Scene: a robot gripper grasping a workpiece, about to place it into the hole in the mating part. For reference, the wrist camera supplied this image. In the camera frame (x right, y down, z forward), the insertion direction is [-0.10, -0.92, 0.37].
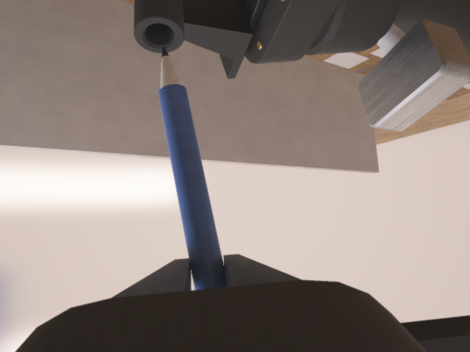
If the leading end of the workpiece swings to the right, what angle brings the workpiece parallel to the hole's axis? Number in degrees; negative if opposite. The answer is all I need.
8
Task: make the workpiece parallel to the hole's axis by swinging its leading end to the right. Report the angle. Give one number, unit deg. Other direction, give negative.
8
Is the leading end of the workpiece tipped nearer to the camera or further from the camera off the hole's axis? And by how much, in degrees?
4 degrees nearer
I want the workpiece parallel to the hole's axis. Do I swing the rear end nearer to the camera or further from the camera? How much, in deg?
4 degrees nearer
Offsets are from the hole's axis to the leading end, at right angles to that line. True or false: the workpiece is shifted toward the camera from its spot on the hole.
True
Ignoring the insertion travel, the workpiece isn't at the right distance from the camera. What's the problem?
It's too close to the camera.
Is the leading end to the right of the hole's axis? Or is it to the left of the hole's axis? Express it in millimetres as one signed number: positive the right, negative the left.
1.7
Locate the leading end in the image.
(163, 47)
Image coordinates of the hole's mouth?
(159, 36)
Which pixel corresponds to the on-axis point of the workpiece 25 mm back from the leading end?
(173, 96)
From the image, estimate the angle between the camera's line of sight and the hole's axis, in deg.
46
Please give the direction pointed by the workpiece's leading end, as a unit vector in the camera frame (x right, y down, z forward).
[-0.22, -0.94, 0.27]
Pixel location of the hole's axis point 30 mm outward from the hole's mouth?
(160, 90)
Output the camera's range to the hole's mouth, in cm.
17.8 cm
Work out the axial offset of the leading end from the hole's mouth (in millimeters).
9.3
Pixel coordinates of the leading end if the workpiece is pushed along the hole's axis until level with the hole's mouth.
(163, 31)
